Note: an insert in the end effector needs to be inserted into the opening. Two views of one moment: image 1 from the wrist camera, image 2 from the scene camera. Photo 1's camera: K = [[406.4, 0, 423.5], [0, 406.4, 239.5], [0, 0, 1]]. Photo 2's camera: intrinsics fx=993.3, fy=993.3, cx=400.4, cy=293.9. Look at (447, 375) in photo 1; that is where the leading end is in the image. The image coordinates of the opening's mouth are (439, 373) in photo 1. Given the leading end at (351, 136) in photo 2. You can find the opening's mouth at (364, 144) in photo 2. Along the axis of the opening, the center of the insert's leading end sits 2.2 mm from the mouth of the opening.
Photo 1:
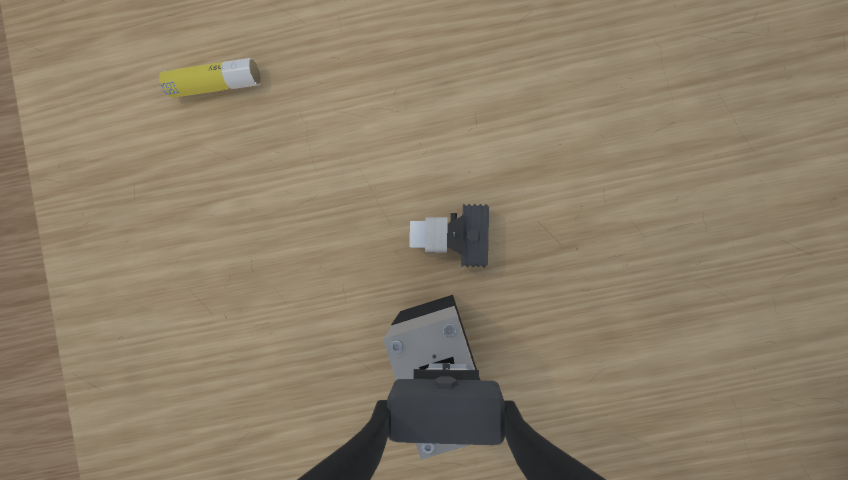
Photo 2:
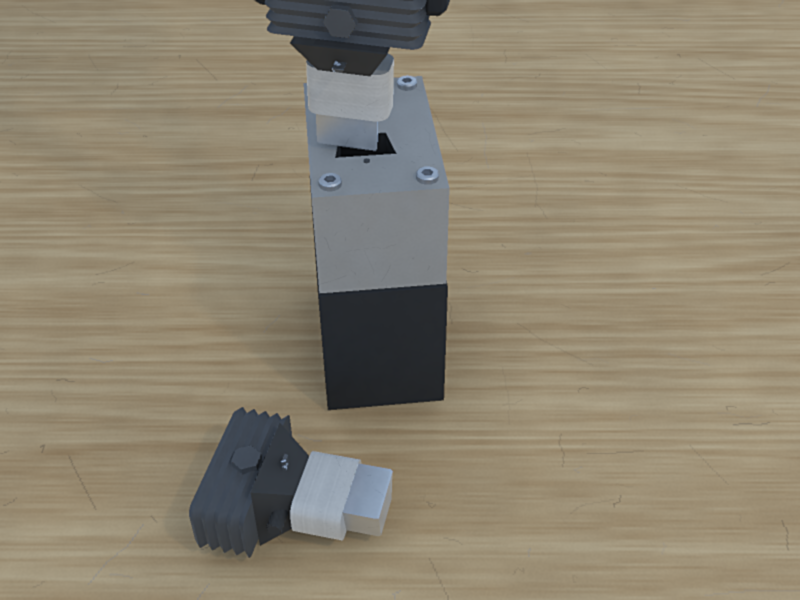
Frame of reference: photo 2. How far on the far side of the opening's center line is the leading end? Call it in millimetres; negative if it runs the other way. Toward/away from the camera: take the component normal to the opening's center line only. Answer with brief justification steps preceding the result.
Photo 2: leading end at (351, 136), opening at (364, 144)
Photo 1: leading end at (447, 375), opening at (439, 373)
Let g be the gap along the axis, d the offset away from photo 2's camera, and s the offset to the right in photo 2
s ≈ -3.7 mm
In photo 2 it looks 2.5 mm out along the axis: 0.83 g + 0.55 d = 2.5
In photo 1 it looks 0.8 mm out along the axis: 0.29 g + 0.92 d + 0.27 s = 0.8
Solving: g = 2.2 mm, d = 1.3 mm
So: 1.3
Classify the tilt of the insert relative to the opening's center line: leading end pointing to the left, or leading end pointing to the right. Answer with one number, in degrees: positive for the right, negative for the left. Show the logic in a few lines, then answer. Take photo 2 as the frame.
Leading end at (351, 136)
30 mm back along its center line: (349, 44)
If it were straight, that would be at (347, 44)
The difference has a component of 2.8 px to the right
At about 3.64 px/mm, that's 2.8 / 3.64 = 0.8 mm
Its tail end leans asin(0.8 / 30) = 2° that way, so its leading end points to the left
So: -2
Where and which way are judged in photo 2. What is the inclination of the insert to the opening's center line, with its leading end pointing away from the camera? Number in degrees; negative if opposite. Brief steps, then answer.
If it were straight, the insert would be seen about 57° from end-on
It's seen about 56° from end-on
Its tail end leans 57 - 56 = 1° nearer to the camera, so its leading end points further from the camera
So: 1
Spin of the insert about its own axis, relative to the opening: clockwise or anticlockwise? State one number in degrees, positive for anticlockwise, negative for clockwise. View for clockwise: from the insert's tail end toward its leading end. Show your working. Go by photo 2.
Across its leading end, its midline runs from (324, 133) to (378, 140)
Matched to the opening, that would run from (323, 137) to (379, 135)
So it's rolled about 17° clockwise
So: -17
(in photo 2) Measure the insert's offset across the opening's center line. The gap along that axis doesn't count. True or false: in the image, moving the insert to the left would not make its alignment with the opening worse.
False
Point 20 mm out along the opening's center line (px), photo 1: (439, 386)
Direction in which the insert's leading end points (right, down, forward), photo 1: [0.07, 0.02, 1.00]
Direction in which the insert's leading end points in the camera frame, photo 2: [-0.02, 0.74, 0.68]
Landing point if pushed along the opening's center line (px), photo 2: (351, 142)
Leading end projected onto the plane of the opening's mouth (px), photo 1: (447, 373)
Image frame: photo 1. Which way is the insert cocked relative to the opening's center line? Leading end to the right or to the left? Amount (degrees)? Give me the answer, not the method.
2 deg right
